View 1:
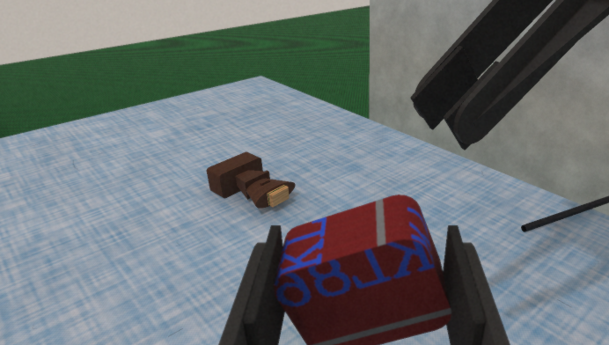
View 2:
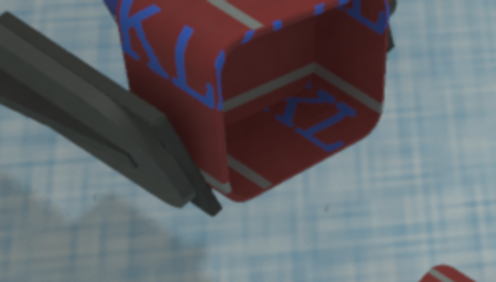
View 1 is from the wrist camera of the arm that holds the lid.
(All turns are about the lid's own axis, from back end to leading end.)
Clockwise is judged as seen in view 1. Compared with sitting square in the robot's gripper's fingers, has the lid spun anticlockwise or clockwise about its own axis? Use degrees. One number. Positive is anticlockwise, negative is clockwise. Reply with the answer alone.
21
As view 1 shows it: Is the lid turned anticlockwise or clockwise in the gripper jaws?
Anticlockwise
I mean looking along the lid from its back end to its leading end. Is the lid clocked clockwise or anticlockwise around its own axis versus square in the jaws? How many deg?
Anticlockwise, 21°
